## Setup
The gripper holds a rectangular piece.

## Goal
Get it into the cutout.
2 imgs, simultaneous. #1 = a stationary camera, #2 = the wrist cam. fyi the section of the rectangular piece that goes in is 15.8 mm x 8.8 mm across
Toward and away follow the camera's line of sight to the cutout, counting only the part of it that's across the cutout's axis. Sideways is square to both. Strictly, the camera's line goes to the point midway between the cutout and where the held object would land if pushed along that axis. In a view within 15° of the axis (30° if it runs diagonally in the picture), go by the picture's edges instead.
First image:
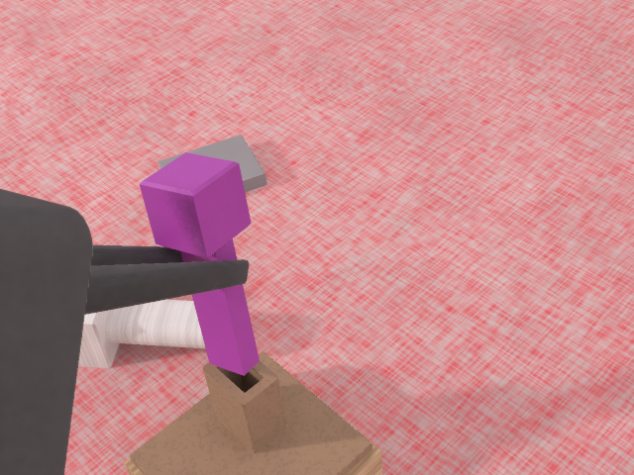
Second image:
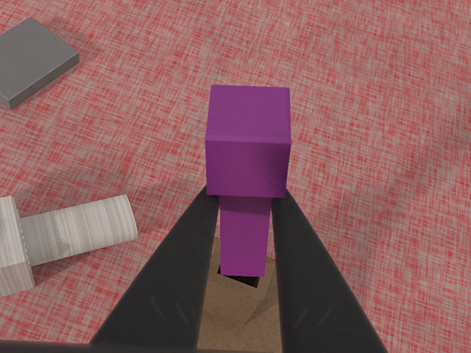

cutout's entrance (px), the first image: (239, 372)
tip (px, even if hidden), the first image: (234, 364)
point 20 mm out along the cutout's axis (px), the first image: (231, 337)
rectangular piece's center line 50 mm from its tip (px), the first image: (206, 244)
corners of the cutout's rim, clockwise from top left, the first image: (216, 367), (235, 352), (264, 377), (244, 393)
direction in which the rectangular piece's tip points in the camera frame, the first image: [0.14, 0.85, 0.51]
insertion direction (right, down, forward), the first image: [0.08, 0.70, 0.71]
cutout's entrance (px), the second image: (240, 270)
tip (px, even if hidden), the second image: (242, 266)
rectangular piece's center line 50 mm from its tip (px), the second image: (246, 176)
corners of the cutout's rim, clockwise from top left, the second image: (224, 252), (263, 267), (256, 288), (216, 273)
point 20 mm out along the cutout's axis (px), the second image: (251, 249)
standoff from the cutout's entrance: 6.3 mm
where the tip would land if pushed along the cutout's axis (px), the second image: (239, 273)
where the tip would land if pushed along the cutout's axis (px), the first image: (237, 374)
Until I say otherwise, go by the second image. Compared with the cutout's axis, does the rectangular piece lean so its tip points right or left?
right
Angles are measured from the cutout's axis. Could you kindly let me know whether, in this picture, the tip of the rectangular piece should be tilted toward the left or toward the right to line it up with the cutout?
The tip should be tilted toward the left.
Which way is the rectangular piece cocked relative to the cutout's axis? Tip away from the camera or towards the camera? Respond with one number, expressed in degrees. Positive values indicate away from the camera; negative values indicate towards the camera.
-5
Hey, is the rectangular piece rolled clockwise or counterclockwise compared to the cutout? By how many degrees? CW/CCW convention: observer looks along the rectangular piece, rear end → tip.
counterclockwise, 14 deg
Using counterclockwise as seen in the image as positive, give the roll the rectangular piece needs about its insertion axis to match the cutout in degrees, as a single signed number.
-14
